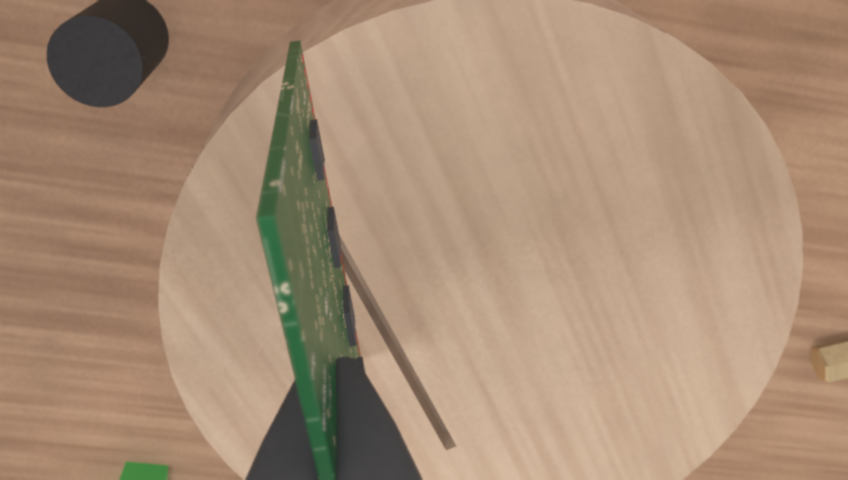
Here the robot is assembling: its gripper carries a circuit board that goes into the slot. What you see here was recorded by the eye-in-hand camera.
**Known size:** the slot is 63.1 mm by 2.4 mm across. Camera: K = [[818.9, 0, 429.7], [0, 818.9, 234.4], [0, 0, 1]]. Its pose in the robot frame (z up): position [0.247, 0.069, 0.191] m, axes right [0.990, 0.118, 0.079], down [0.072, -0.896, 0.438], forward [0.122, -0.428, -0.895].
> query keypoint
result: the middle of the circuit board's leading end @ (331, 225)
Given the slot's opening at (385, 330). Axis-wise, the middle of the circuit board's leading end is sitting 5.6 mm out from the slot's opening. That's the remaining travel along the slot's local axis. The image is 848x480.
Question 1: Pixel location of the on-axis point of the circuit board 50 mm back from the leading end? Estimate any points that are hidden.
(330, 420)

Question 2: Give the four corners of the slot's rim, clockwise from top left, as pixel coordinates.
(301, 194), (314, 189), (456, 445), (445, 449)

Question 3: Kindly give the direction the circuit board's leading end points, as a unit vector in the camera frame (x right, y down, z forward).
[-0.11, -0.45, 0.89]

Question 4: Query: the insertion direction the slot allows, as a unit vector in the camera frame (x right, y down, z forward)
[-0.08, -0.44, 0.90]

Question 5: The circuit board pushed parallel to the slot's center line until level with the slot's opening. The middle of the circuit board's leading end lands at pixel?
(332, 211)

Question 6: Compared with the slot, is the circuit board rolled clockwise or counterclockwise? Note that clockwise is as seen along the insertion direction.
clockwise

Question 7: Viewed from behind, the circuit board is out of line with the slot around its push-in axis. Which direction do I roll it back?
Counterclockwise

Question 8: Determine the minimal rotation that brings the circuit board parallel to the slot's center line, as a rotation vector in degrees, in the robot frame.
[-1, -2, 0]

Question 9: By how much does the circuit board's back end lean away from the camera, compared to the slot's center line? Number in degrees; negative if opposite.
+1

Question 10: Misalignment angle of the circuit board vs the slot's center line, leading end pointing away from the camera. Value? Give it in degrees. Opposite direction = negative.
-1

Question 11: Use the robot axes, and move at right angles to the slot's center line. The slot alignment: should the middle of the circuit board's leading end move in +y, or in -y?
-y

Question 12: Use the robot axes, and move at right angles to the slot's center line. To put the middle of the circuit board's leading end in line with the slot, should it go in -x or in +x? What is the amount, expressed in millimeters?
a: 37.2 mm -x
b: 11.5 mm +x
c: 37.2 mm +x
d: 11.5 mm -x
b

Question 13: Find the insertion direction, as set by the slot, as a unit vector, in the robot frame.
[0.00, 0.00, -1.00]

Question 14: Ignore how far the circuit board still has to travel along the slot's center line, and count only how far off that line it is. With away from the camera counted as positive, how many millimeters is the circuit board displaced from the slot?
-24.5 mm

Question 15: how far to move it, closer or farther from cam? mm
farther, 24.5 mm
